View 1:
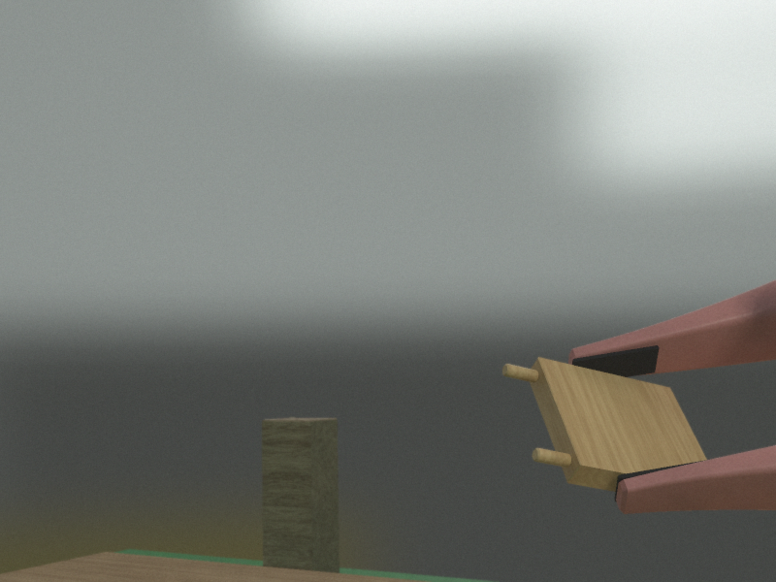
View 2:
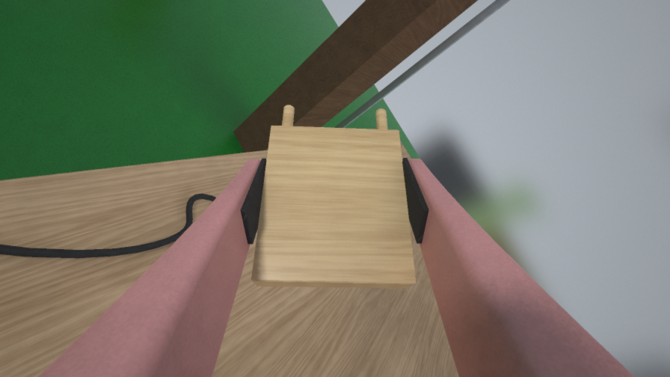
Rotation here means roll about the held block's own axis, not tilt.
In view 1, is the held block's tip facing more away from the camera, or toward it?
Toward
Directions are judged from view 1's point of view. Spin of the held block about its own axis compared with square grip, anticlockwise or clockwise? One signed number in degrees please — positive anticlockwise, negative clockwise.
3
